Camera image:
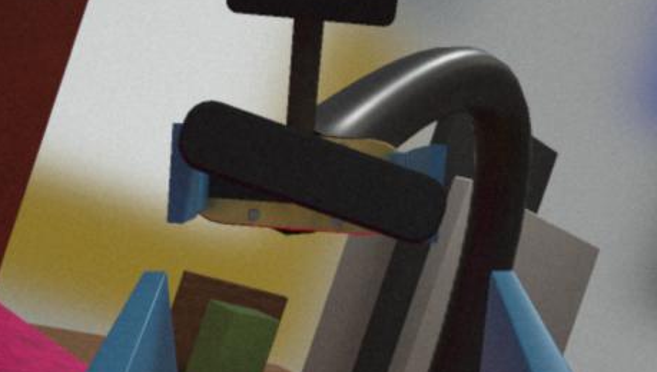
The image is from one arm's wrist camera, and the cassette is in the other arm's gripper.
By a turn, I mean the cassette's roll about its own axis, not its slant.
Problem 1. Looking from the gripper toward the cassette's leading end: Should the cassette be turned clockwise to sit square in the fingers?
Yes
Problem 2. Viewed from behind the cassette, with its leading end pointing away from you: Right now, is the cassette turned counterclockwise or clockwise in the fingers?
Counterclockwise
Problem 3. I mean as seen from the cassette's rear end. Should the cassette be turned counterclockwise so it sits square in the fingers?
No
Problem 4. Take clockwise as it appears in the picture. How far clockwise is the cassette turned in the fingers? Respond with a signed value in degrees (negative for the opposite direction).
14.6
